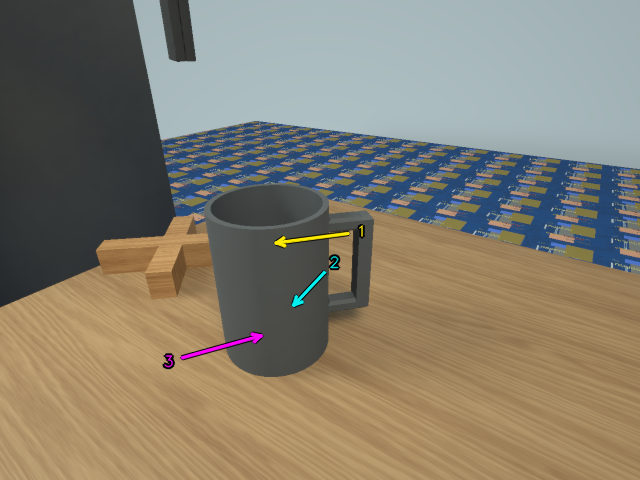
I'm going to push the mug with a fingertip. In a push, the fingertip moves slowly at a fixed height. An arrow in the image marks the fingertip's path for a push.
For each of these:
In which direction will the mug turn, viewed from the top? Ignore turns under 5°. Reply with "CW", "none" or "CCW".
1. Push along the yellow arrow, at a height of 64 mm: CCW
